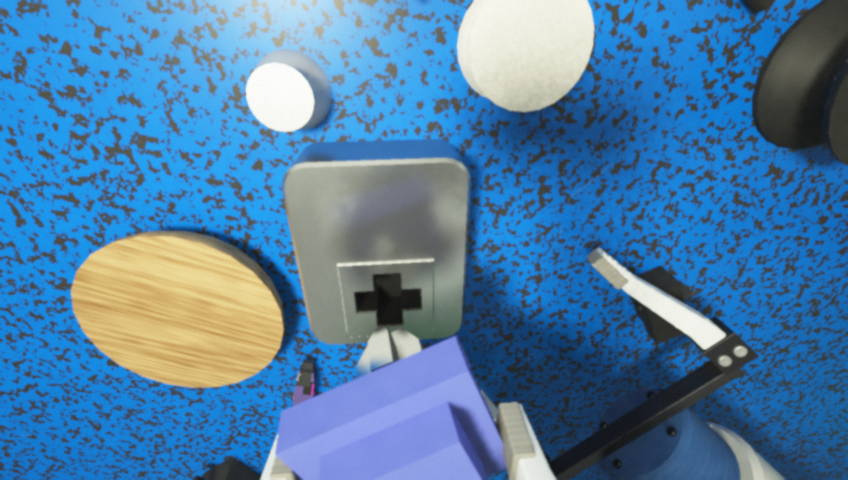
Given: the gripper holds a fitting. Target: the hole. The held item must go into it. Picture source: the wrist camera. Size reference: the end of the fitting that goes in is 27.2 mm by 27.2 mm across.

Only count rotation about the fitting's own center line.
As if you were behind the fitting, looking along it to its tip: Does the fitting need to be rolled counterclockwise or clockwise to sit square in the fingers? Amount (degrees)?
Clockwise, 20.0°
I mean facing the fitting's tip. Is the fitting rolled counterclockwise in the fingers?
No
